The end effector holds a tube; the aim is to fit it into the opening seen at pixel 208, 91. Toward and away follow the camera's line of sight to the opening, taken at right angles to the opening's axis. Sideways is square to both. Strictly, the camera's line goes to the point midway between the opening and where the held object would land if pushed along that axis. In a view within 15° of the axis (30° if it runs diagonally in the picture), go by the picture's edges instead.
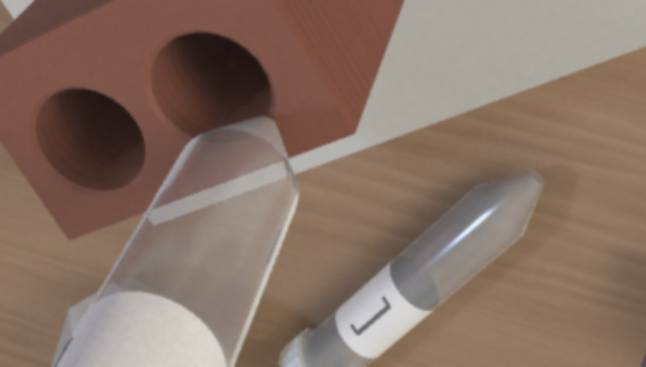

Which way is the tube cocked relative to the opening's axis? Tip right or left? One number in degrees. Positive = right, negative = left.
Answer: 0

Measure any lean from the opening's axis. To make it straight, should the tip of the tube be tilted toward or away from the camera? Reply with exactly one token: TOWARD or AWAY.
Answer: TOWARD

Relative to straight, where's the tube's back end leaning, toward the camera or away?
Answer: It's leaning toward the camera.

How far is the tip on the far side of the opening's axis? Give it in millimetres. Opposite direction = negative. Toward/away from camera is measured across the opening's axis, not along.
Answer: +0.3

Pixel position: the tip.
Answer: (263, 129)

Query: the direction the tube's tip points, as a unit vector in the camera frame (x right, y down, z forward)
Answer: [0.31, -0.37, 0.87]

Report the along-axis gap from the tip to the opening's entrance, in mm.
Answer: 1.5

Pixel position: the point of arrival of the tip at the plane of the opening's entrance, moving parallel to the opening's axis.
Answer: (265, 125)
